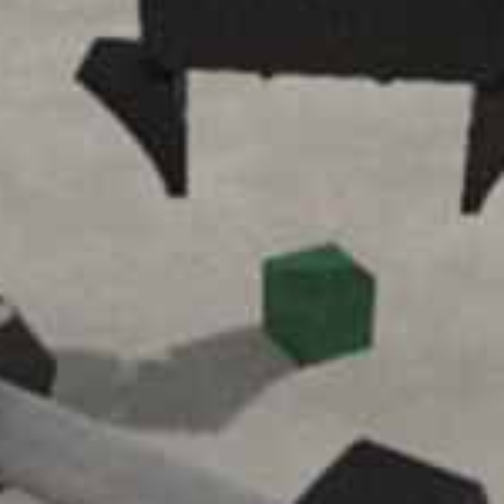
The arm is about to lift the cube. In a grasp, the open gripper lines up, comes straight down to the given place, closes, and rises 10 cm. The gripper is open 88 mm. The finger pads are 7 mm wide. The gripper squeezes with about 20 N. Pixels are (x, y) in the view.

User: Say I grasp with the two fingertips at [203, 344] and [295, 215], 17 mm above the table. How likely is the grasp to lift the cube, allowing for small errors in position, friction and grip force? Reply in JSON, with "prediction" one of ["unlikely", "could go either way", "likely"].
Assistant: {"prediction": "unlikely"}
